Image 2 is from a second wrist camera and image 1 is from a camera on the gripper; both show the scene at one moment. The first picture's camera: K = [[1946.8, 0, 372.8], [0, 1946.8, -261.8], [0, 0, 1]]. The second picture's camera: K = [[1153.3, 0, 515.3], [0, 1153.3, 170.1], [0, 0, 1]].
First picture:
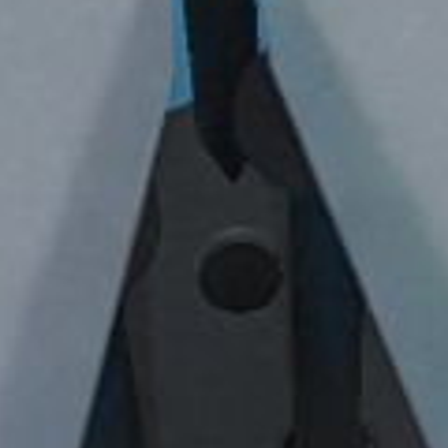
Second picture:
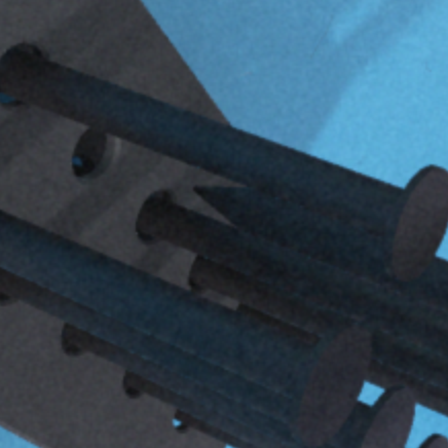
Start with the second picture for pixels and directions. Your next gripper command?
It's lined up and straight, so push it straight in.

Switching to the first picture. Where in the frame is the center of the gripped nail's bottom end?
(233, 177)

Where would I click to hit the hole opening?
(240, 270)

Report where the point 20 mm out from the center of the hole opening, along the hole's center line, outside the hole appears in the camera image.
(232, 153)

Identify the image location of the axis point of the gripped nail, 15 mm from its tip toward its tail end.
(225, 79)

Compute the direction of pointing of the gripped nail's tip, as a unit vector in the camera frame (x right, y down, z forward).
[-0.01, 0.67, 0.74]

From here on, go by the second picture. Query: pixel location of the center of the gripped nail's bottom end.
(195, 188)

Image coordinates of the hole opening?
(96, 153)

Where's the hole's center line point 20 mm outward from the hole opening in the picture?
(223, 203)

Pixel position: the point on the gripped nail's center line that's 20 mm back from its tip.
(331, 240)

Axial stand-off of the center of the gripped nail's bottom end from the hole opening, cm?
1.5 cm

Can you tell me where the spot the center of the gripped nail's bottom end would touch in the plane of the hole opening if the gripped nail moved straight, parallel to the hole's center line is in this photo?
(99, 151)

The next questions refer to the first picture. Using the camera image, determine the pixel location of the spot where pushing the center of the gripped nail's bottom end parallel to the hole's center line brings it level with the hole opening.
(239, 265)
